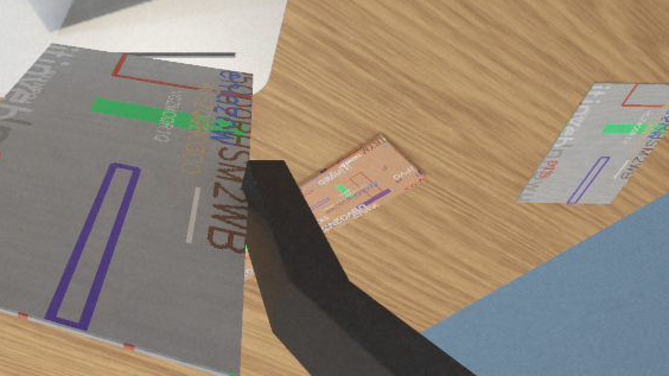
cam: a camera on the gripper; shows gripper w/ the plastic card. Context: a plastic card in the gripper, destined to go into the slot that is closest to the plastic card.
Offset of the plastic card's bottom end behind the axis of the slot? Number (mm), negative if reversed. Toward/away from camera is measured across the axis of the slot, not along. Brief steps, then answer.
Tip at (147, 58), slot at (140, 55)
Gap along the axis ≈ 10.5 mm
Pushed straight in, it lands at (143, 37)
Its miss has a component of 17.2 px toward the viewer
Scale that way ≈ 2.89 px/mm
Offset = 17.2 / 2.89 = 6.0 mm
Answer: -6.0

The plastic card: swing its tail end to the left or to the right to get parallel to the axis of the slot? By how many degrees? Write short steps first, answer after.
Tip at (147, 58)
50 mm back along its center line: (99, 165)
If it were straight, that would be at (176, 209)
The difference has a component of 67.1 px to the left
At about 5.26 px/mm, that's 67.1 / 5.26 = 12.8 mm
Its tail end leans asin(12.8 / 50) = 15° that way, so its tip points to the right
Answer: Right, 15°

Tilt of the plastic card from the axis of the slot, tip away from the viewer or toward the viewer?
Away

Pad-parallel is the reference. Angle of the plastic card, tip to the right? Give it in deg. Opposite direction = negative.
+17

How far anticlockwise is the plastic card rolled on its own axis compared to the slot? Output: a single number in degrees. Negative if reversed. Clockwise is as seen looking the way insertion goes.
0

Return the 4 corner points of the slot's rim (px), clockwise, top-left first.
(49, 53), (232, 53), (231, 57), (49, 57)

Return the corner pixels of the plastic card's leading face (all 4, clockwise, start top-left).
(56, 43), (247, 72), (247, 75), (56, 46)
